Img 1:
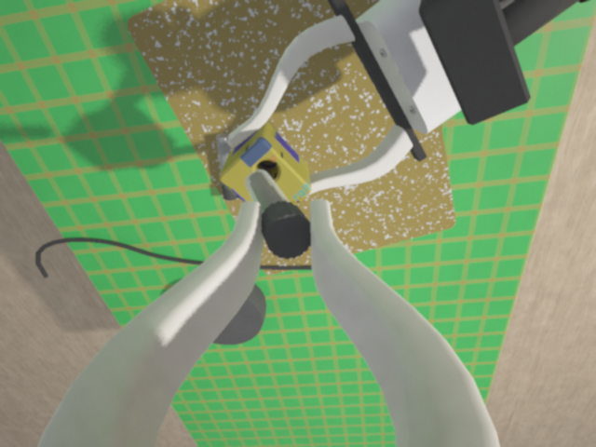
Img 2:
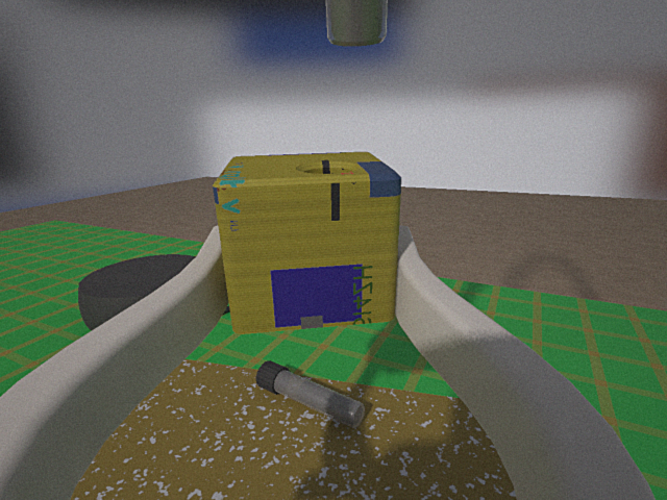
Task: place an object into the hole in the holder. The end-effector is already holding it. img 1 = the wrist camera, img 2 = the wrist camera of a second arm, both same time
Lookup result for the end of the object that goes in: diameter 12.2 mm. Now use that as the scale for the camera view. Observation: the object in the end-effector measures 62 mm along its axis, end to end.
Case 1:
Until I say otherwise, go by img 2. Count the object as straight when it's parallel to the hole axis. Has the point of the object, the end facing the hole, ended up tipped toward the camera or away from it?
Away from it

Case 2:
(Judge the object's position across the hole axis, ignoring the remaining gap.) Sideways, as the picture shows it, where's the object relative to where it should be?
Too far right

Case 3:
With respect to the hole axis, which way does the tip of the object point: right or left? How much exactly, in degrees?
Right, 1 deg

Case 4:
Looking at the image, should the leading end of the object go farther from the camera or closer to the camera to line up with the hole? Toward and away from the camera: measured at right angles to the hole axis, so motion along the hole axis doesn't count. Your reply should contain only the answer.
Farther
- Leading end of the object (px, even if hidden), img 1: (258, 181)
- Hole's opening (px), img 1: (266, 172)
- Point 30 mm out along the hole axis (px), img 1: (263, 197)
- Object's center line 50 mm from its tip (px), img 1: (281, 222)
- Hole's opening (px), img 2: (328, 167)
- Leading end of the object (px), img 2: (356, 40)
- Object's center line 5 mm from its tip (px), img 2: (356, 13)
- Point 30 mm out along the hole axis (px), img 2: (325, 22)
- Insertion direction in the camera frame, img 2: [0.02, 0.92, 0.39]
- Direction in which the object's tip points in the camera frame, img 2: [0.05, 0.78, 0.62]
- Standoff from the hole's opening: 26 mm
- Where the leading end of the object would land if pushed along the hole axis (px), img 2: (356, 167)
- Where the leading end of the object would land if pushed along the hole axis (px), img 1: (261, 161)
